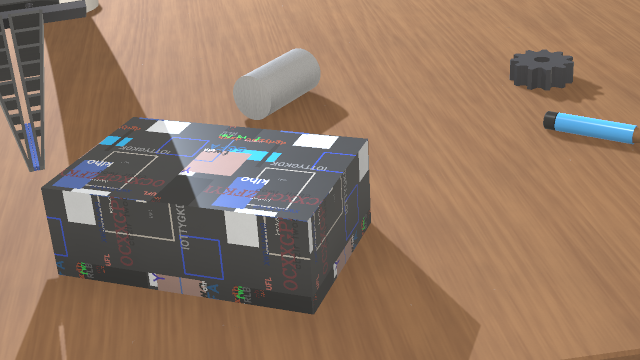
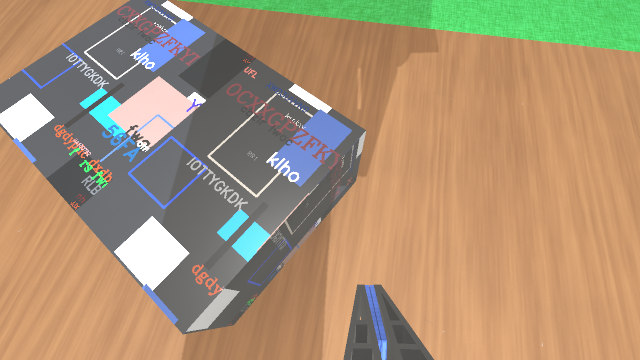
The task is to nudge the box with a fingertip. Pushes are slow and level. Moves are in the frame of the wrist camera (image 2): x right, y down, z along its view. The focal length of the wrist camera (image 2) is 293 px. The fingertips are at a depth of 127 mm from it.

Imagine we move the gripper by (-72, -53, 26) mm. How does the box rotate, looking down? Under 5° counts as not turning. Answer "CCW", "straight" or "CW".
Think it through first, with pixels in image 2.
The push goes from (368, 294) to (222, 173).
In image 2, it goes mostly left.
The center of mass is at (188, 145). Projected to the push's height, it's at (178, 134).
The push's line passes through the center of mass.
Pushing left, through the center of mass, slides it with almost no turn.
Answer: straight
